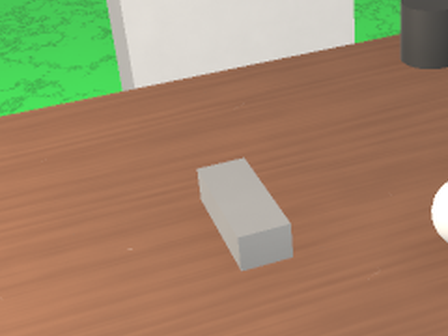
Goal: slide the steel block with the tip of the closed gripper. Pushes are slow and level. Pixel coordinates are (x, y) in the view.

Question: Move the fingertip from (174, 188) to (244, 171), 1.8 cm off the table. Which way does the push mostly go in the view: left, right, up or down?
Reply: right

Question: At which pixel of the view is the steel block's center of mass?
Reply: (243, 211)

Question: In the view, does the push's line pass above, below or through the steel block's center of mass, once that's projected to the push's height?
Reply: Above it

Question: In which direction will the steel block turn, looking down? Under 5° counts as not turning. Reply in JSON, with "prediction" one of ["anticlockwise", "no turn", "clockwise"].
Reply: {"prediction": "clockwise"}
